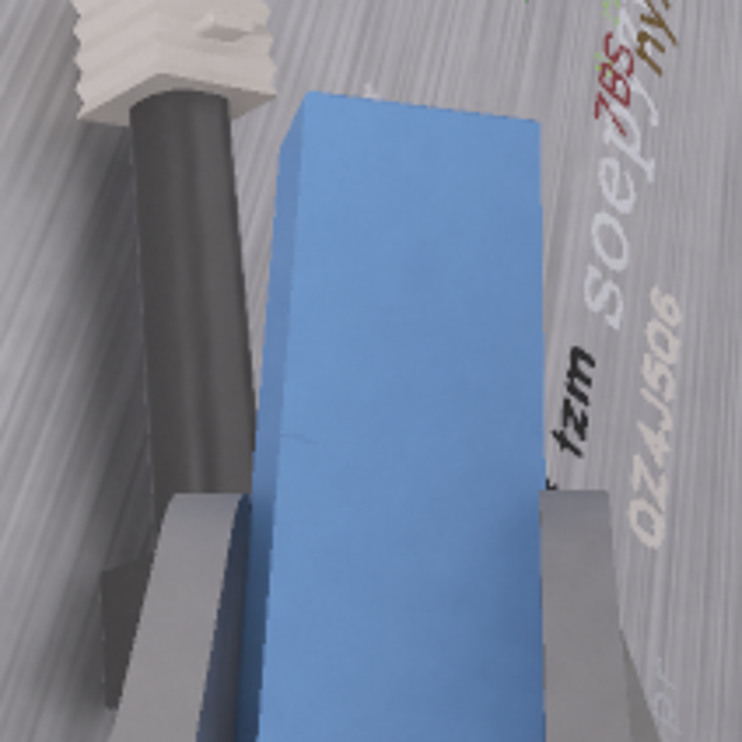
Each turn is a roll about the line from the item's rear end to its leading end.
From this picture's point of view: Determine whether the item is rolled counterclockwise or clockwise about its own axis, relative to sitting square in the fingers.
clockwise
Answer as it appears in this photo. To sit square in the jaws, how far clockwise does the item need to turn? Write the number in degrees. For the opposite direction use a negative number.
-17
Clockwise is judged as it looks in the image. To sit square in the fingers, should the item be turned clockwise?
no
